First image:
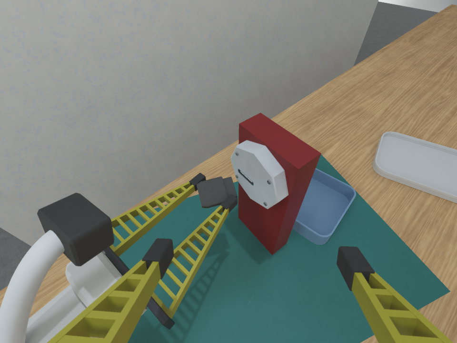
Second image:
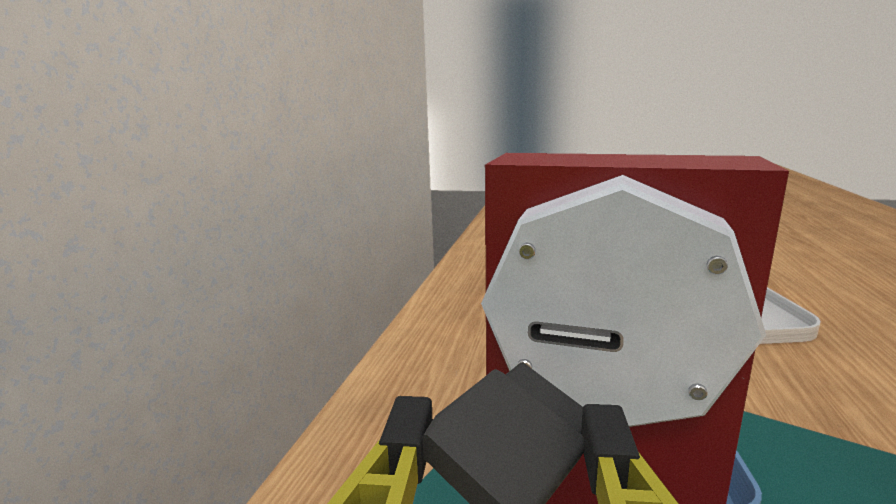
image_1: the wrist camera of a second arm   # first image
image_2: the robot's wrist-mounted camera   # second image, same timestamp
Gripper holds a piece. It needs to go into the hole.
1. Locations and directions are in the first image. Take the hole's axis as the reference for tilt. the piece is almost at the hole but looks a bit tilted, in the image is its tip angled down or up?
its tip is angled down.
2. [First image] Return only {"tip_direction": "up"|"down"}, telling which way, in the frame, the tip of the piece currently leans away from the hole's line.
{"tip_direction": "down"}
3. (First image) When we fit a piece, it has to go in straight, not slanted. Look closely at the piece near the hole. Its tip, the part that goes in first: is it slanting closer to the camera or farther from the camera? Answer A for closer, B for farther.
A
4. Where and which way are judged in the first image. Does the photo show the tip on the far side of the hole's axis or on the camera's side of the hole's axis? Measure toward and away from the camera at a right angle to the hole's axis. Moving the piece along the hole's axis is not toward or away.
far side
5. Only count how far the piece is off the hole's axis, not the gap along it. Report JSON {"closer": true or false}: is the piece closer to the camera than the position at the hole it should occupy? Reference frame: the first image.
{"closer": false}
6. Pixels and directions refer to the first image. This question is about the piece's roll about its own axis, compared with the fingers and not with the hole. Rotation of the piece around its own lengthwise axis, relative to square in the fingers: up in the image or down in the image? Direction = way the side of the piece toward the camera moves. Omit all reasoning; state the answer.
down
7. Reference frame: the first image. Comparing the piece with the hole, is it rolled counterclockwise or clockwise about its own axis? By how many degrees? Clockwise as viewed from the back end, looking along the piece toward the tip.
20° clockwise
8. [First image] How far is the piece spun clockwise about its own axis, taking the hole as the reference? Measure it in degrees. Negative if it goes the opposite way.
20
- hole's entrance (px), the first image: (245, 176)
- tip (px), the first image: (234, 186)
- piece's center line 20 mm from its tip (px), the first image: (216, 191)
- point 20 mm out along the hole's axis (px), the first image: (231, 186)
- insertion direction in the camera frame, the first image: [0.80, -0.47, 0.38]
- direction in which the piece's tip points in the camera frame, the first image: [0.96, -0.24, 0.14]
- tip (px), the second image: (554, 392)
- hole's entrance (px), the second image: (574, 336)
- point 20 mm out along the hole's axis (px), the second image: (567, 373)
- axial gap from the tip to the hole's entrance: 0.0129 m
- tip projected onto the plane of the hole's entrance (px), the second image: (560, 368)
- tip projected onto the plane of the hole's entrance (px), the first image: (243, 181)
